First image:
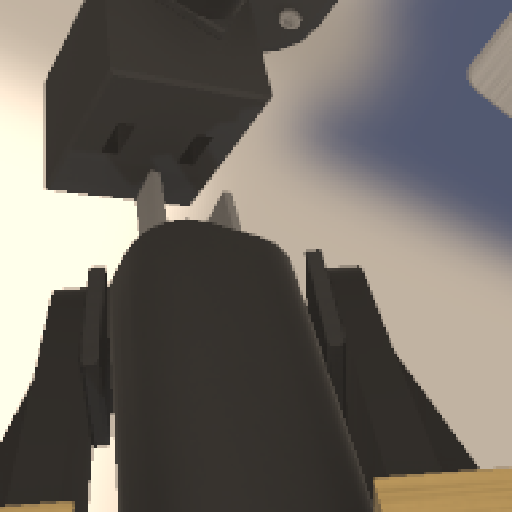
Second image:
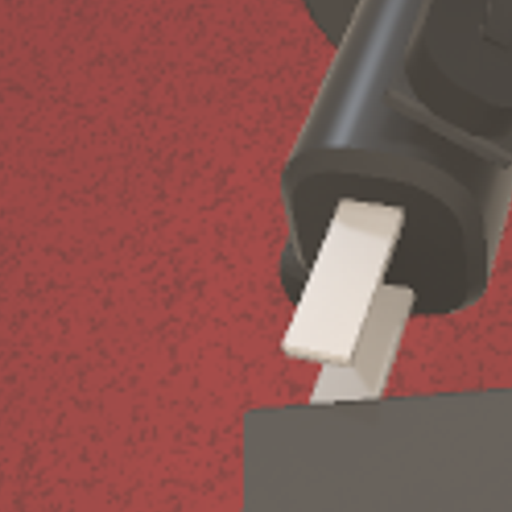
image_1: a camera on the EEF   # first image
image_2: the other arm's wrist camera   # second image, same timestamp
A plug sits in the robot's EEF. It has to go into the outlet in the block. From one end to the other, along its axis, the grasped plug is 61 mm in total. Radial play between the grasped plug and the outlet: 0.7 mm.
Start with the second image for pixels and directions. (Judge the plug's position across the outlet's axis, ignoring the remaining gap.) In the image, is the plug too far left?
Yes
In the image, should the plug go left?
No
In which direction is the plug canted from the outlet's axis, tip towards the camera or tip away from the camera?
towards
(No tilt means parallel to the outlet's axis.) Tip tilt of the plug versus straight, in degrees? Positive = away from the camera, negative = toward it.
-7°
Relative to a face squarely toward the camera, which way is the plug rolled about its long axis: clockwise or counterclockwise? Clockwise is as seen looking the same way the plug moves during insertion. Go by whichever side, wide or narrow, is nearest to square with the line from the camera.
clockwise
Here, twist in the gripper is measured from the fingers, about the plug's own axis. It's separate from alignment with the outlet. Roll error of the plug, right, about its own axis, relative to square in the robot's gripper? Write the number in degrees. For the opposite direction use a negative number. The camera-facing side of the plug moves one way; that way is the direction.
-28
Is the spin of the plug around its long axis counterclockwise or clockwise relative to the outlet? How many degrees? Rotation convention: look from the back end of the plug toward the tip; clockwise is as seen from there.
clockwise, 3°
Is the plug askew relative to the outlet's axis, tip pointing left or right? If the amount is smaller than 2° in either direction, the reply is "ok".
left
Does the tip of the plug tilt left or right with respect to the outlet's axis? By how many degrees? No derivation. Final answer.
left, 19°
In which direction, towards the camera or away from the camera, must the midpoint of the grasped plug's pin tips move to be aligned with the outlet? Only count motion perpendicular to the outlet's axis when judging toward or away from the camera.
away
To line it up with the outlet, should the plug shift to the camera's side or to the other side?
the other side
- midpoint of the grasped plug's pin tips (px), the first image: (183, 195)
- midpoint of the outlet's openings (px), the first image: (157, 144)
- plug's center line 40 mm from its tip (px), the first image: (226, 418)
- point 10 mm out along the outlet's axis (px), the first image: (164, 203)
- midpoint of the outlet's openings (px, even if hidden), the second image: (431, 448)
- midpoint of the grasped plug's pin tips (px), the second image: (324, 399)
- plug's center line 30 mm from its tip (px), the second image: (411, 162)
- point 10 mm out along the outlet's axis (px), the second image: (423, 352)
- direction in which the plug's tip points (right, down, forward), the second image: [-0.27, 0.66, -0.70]
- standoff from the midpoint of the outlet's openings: 2.0 mm
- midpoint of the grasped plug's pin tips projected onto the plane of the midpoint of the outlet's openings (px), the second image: (325, 420)
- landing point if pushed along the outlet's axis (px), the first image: (182, 184)
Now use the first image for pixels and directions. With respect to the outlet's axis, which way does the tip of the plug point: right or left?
left
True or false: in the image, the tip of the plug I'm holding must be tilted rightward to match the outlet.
True
